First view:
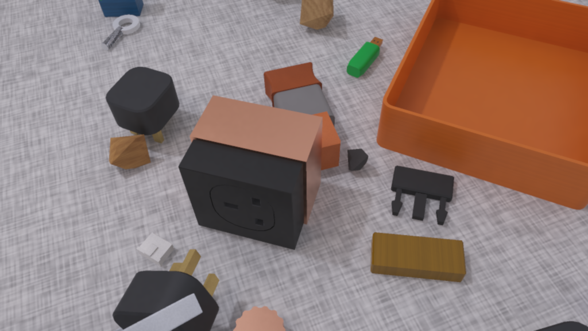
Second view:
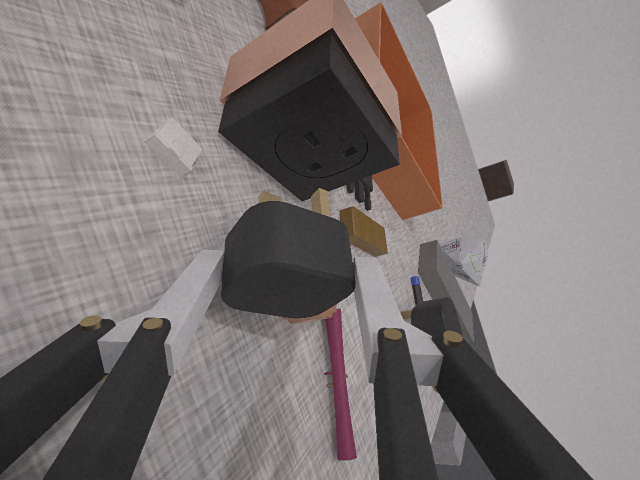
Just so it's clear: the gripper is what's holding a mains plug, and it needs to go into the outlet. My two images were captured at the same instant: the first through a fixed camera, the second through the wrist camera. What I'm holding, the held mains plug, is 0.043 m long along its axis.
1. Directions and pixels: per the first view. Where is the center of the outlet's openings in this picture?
(242, 209)
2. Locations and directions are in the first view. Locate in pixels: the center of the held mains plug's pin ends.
(191, 264)
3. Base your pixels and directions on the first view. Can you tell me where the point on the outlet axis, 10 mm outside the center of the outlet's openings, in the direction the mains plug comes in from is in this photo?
(236, 223)
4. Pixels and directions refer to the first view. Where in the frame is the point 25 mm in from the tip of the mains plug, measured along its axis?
(172, 303)
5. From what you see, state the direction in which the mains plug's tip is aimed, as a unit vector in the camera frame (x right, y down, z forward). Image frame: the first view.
[0.27, -0.69, 0.67]
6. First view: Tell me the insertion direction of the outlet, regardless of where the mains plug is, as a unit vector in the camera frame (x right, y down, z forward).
[0.29, -0.76, 0.58]
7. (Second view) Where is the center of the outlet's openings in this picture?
(321, 149)
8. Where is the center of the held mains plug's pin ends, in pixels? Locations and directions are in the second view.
(285, 201)
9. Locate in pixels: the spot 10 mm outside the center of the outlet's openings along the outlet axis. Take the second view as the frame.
(320, 164)
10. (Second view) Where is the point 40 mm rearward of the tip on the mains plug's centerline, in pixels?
(288, 288)
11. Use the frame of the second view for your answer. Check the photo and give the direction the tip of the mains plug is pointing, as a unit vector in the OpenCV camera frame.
[-0.08, -0.84, 0.53]
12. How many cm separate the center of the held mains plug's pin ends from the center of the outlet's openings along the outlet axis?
3.94 cm
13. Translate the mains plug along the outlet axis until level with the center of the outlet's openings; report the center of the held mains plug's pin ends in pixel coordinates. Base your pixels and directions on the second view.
(292, 132)
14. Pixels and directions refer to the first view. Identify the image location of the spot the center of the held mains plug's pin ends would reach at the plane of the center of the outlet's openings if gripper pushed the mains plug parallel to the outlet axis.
(218, 207)
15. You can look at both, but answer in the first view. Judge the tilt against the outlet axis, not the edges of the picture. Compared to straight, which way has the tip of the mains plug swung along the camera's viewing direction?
Away from the camera
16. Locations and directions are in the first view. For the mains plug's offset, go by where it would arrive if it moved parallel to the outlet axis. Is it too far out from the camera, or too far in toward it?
Too far out from the camera, 10.6 mm.
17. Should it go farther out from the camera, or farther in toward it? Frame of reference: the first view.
Farther in toward the camera, 10.6 mm.
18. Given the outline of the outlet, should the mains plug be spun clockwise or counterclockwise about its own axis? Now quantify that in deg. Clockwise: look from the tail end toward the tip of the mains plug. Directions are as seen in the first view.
Clockwise, 22°
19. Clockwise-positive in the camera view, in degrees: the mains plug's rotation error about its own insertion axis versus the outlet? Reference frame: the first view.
-22°
